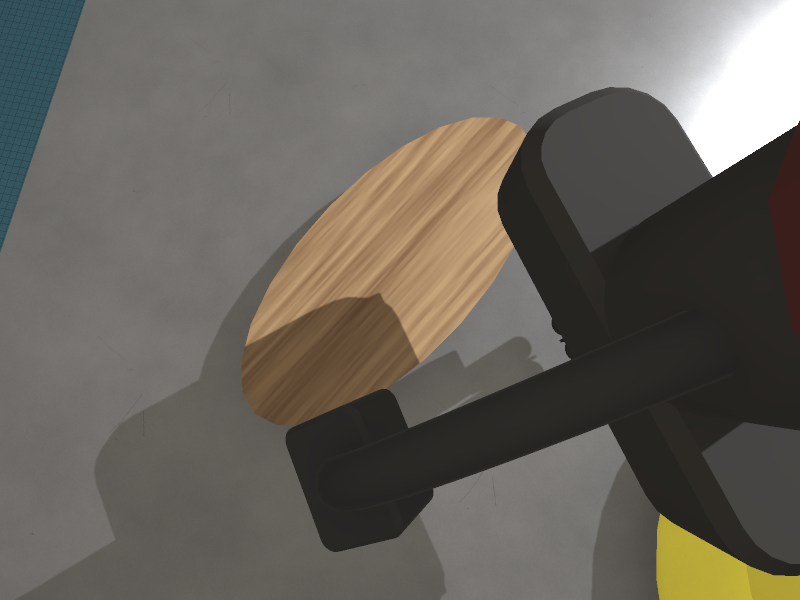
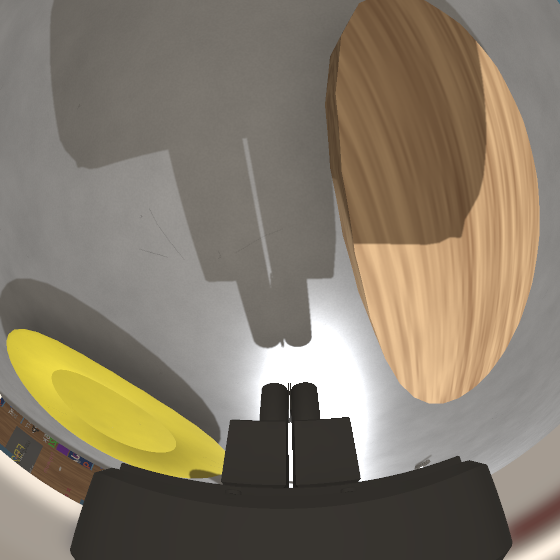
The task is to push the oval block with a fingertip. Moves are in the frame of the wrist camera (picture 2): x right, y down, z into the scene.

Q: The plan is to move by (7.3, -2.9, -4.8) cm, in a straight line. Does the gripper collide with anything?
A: No

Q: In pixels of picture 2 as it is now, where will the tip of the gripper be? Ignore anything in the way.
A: (496, 344)

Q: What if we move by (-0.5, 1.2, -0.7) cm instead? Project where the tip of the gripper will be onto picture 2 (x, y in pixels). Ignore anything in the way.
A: (278, 419)
